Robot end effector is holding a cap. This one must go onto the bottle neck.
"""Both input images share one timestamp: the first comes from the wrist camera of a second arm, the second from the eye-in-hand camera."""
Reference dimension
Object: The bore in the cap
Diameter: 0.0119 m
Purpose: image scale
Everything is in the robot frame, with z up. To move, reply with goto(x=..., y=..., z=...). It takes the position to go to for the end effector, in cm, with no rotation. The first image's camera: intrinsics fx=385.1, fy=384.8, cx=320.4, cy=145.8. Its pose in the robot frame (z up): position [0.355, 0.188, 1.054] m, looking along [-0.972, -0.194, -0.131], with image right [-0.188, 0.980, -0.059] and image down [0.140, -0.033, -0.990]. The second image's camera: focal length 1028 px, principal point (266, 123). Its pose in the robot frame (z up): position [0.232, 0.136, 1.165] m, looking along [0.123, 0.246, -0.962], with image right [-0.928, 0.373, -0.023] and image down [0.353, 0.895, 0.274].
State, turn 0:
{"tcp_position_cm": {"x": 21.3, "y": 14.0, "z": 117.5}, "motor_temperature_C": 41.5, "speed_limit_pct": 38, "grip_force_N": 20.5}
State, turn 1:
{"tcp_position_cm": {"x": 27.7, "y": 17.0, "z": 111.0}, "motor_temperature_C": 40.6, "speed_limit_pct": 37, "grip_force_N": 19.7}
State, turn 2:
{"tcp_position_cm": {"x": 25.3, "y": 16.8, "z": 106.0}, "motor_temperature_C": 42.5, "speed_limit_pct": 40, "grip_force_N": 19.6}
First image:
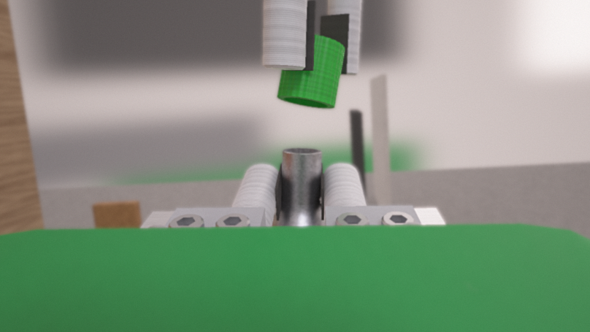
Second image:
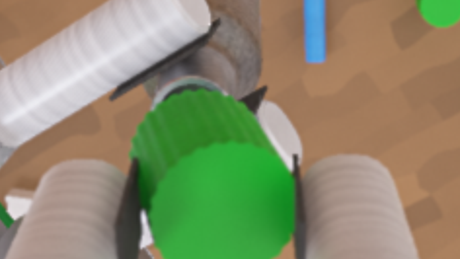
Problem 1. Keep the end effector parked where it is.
goto(x=25.3, y=16.8, z=106.0)
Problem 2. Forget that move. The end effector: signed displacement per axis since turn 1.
{"x": -2.4, "y": -0.2, "z": -5.0}
